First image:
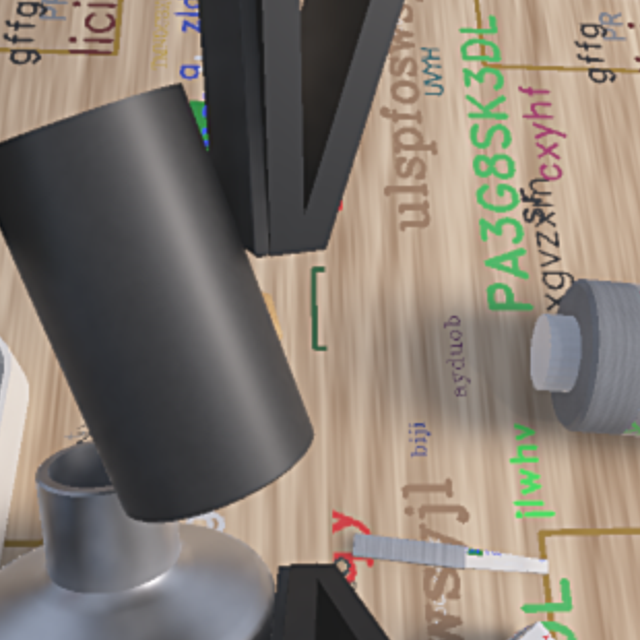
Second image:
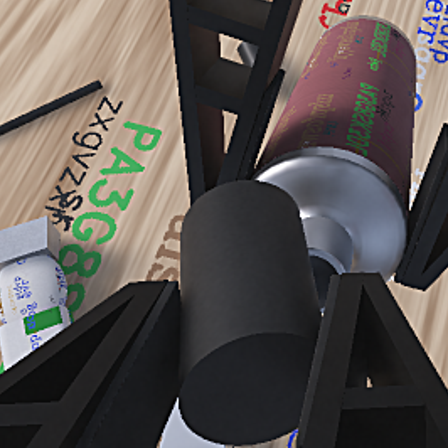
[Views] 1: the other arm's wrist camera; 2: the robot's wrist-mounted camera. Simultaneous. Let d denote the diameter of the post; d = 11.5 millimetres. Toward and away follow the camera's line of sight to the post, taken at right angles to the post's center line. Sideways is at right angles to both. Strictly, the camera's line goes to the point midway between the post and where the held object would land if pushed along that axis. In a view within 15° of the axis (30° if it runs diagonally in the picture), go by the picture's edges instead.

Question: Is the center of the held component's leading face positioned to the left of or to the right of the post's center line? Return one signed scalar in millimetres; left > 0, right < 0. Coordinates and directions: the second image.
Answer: 11.1

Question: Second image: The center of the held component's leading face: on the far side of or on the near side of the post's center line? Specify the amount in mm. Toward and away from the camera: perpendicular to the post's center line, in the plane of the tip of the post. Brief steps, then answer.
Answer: The second image: leading end at (242, 227), post at (307, 283)
The first image: leading end at (220, 469), post at (104, 462)
Let g be the gap along the axis, d the offset away from the second image's camera, and s the offset to the right in the second image
s ≈ -11.1 mm
In the second image it looks -5.3 mm out along the axis: 0.57 g + 0.82 d + 0.07 s = -5.3
In the first image it looks -1.8 mm out along the axis: 0.91 g + 0.39 d + 0.11 s = -1.8
Solving: g = 2.5 mm, d = -7.2 mm
So: near side, 7.2 mm

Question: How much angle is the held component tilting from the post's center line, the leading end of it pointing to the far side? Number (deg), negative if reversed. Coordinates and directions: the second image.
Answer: -2
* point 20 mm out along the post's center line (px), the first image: (79, 235)
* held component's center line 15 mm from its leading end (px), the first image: (148, 293)
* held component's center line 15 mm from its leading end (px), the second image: (250, 302)
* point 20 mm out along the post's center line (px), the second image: (281, 379)
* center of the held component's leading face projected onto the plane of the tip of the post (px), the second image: (246, 218)
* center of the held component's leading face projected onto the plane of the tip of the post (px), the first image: (223, 497)
